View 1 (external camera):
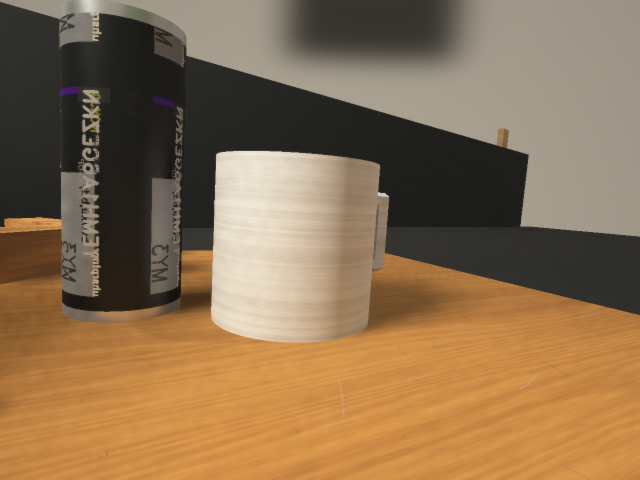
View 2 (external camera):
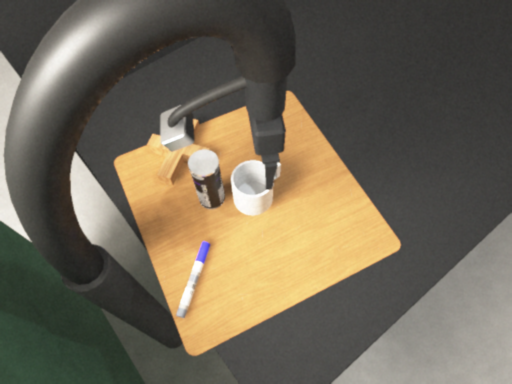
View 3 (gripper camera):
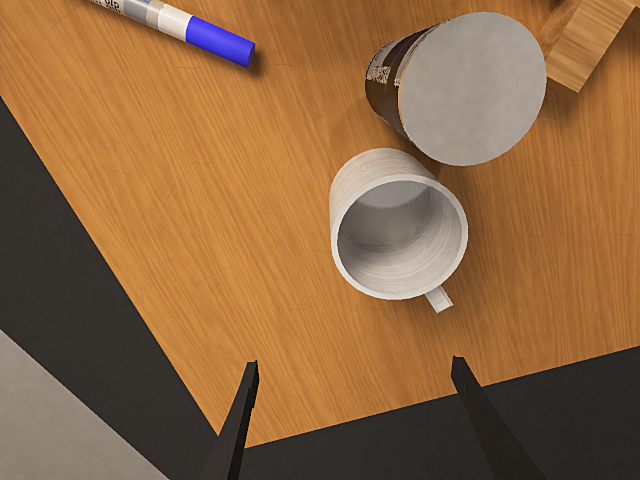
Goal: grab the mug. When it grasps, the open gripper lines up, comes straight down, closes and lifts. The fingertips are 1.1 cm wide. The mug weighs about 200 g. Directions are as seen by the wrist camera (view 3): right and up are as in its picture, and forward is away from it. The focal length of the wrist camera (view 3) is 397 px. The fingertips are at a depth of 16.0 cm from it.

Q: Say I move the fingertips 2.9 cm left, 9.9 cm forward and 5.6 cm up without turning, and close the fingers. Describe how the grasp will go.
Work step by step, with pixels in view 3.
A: Open fingertips: (237, 235) and (356, 232)
Their height above the table: 4.9 cm
Way in: clear.
The fingers overlap it by 2.8 cm from their tips.
Width at the pads: 0.5 cm
Once gripped, the pads press on it head-on.
Weight: about 200 g
Center of mass: (391, 221), 4.1 cm horizontally from the middle of where it's gripped
The pads can hold that.
Answer: It's held firmly, and lifts cleanly.
